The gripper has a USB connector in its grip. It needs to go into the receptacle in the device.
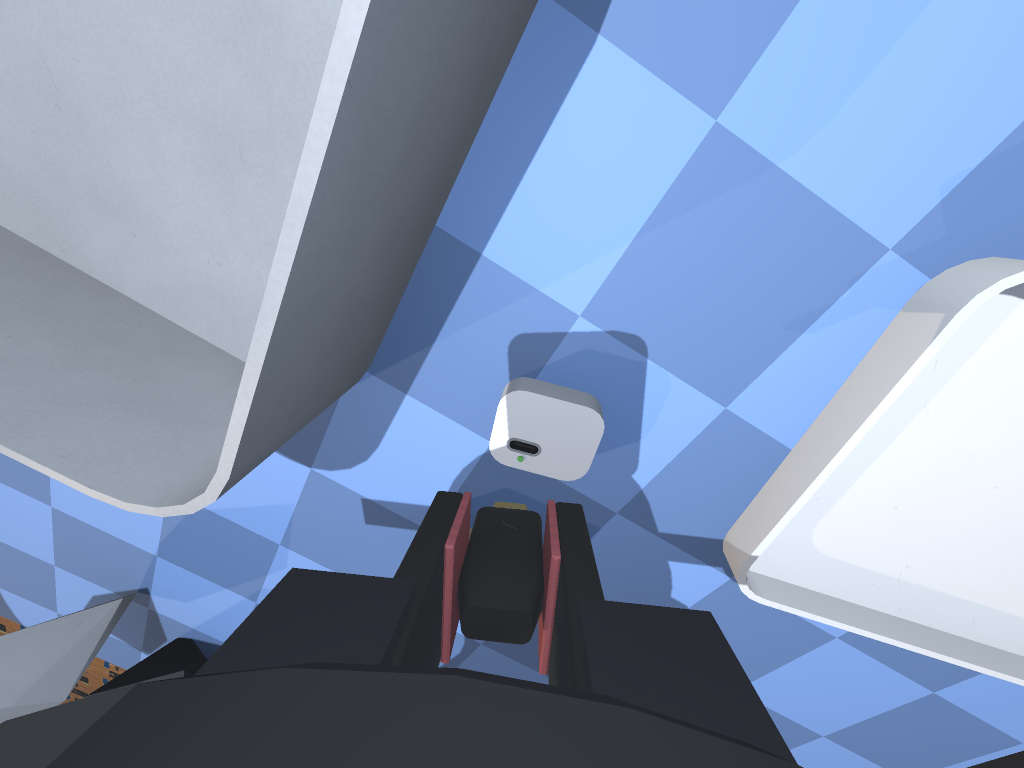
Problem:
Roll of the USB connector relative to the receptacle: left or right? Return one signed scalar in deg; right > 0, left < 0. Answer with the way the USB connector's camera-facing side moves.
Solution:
-10
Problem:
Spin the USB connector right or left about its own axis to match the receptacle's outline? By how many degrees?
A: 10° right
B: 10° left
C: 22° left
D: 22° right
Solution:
A
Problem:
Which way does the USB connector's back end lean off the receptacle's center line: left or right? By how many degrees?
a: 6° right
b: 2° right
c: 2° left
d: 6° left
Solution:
b
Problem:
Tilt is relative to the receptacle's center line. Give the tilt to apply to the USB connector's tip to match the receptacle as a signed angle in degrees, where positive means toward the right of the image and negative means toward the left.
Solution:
+2°
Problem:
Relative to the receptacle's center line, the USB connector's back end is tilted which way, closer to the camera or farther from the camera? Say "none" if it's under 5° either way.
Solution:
closer
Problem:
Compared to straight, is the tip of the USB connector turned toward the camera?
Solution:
No
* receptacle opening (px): [523, 447]
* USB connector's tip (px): [510, 506]
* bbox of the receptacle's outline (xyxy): [509, 440, 538, 453]
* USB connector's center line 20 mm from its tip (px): [503, 563]
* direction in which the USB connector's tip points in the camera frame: [0.06, -0.21, 0.98]
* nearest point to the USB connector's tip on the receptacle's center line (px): [513, 507]
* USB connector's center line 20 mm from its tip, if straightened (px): [496, 581]
